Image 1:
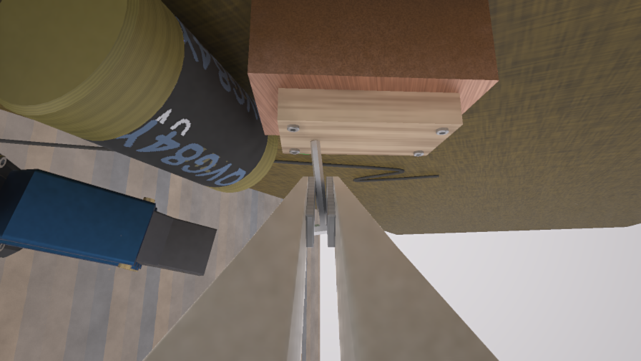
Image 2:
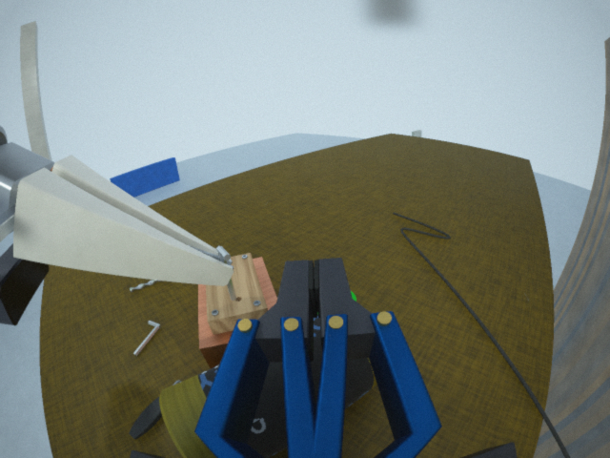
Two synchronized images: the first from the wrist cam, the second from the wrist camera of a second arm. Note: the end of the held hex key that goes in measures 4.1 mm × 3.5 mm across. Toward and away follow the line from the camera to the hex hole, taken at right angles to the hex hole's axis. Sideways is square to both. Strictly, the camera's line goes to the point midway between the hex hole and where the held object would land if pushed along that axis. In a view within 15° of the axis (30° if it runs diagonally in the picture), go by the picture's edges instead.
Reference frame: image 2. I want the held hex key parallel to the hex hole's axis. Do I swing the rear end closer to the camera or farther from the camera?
closer

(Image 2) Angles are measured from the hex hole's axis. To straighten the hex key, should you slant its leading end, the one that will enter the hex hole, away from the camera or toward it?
away

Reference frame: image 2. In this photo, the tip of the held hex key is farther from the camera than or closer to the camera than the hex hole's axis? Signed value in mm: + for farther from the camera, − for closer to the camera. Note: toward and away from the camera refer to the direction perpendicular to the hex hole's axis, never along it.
0.0

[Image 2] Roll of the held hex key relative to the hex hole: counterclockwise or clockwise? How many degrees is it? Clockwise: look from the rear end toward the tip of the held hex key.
Can't tell exactly from this view: somewhere between 3° counterclockwise and 41° counterclockwise. A closer look or another angle would help.

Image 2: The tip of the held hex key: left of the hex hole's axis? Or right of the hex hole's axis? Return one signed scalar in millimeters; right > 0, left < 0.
-3.1

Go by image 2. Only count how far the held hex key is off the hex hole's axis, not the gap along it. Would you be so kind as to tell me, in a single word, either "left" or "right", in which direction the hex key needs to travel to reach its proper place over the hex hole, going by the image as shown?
right
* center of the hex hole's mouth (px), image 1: [315, 141]
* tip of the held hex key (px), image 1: [314, 141]
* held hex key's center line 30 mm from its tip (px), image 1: [322, 214]
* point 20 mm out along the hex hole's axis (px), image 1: [314, 188]
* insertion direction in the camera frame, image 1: [0.00, -0.97, 0.23]
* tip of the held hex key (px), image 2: [233, 299]
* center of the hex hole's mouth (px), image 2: [238, 299]
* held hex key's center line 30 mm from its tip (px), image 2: [222, 258]
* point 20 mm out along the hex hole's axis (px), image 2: [231, 274]
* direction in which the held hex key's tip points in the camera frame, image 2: [0.09, 0.92, 0.38]
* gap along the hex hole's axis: 0.9 mm
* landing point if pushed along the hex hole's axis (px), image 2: [234, 300]
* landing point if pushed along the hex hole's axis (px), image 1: [314, 139]
